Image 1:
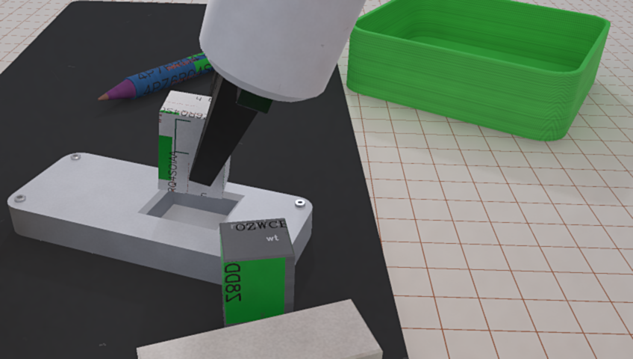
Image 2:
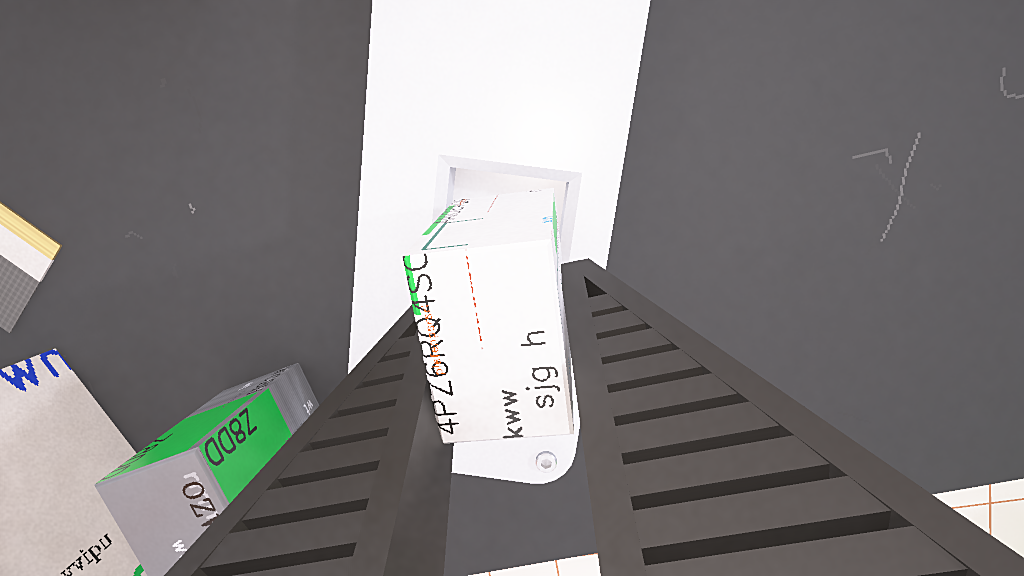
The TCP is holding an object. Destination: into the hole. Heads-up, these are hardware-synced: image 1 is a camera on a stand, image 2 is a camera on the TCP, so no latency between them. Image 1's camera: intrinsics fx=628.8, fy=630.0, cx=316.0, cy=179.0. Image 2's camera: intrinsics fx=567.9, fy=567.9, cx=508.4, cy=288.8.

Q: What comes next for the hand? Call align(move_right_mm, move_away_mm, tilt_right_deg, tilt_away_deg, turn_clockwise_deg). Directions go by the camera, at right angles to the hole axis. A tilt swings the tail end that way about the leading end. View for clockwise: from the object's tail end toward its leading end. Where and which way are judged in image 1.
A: align(-1.2, -2.9, -6, 5, 15)

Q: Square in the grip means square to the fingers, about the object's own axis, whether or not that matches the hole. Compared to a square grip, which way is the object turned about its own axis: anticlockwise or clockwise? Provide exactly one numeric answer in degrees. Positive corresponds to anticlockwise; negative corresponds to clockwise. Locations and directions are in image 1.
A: -7

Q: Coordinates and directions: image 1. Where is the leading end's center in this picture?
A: (194,182)

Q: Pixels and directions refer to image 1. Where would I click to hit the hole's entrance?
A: (192,203)

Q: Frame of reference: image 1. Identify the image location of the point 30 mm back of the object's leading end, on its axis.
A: (198,116)

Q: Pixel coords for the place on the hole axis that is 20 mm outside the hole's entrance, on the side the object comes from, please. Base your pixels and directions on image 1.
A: (189,159)

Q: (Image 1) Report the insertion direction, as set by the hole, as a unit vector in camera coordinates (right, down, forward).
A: [-0.04, 0.85, 0.52]

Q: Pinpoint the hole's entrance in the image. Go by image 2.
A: (498,256)

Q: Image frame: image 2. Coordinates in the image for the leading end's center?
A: (514,263)

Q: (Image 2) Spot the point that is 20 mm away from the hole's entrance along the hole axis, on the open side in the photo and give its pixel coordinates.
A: (490,277)

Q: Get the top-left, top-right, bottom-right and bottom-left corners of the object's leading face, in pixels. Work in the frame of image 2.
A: (458,202), (551,190), (566,322), (480,330)

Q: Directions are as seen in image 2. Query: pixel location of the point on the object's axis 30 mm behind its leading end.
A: (495,335)

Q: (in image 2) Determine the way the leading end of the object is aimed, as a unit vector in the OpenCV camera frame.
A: [0.08, -0.33, 0.94]

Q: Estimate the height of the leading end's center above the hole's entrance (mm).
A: 8 mm

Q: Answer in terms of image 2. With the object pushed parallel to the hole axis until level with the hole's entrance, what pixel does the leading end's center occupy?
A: (515,256)

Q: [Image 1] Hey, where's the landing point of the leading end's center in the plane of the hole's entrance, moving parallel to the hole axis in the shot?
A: (195,199)

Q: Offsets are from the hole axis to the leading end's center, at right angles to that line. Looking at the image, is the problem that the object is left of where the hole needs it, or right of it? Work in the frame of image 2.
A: It's right of it.
